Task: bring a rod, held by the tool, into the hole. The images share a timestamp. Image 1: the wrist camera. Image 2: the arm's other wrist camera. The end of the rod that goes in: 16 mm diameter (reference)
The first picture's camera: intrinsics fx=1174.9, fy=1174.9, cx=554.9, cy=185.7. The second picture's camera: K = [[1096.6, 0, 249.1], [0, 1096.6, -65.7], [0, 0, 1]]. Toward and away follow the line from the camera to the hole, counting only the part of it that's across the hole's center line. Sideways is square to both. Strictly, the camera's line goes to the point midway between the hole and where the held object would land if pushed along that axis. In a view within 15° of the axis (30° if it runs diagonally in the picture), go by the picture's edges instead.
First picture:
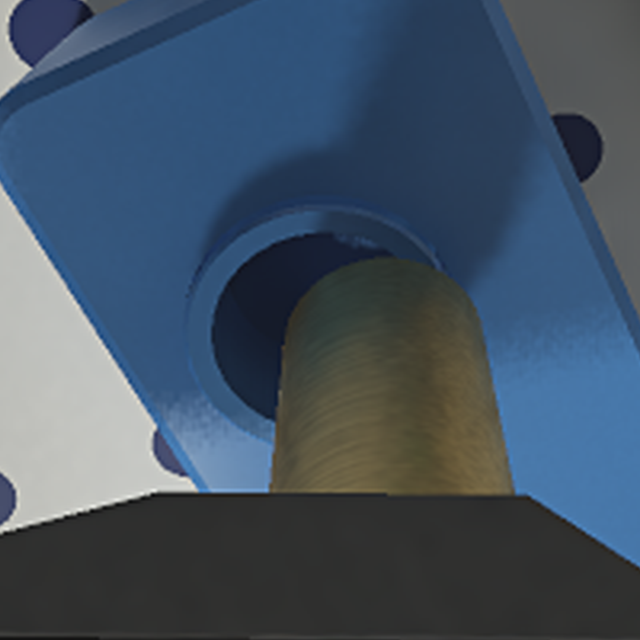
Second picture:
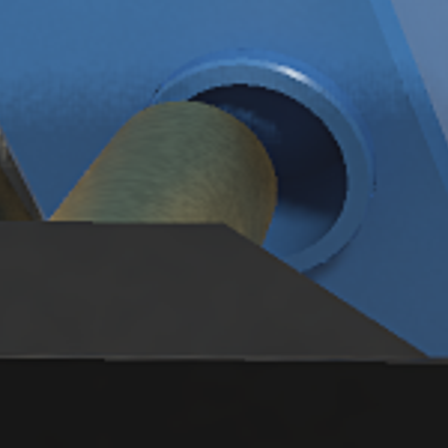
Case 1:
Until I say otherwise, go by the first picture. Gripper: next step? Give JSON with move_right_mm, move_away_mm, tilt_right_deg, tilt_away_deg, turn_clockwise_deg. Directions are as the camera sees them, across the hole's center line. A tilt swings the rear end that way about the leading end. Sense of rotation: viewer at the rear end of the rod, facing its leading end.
{"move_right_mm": -4.9, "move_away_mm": 0.0, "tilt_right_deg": 1, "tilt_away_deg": -5, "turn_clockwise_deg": 0}
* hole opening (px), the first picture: (323,334)
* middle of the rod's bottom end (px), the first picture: (385,346)
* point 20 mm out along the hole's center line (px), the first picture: (322,461)
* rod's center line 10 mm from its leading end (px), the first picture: (388,416)
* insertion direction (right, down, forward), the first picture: [-0.18, -0.31, 0.93]
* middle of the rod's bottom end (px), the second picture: (189,184)
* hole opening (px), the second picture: (249,173)
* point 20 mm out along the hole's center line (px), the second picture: (192,310)
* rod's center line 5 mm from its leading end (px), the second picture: (174,210)
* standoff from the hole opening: 3.1 mm
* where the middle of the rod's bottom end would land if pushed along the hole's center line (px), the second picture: (197,167)
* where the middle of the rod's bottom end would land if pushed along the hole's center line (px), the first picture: (383,330)
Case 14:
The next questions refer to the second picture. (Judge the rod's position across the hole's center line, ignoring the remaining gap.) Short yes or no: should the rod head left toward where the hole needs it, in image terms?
No
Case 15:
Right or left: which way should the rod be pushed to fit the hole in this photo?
It should be pushed to the right.
